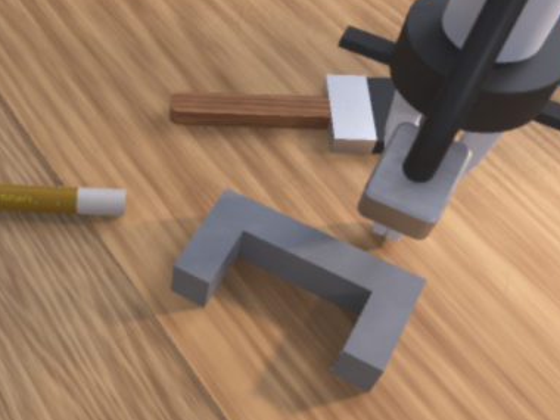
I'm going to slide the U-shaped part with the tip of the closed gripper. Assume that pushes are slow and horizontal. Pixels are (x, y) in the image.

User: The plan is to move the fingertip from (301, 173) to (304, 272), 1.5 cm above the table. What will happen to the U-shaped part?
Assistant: It slides along with almost no turn.
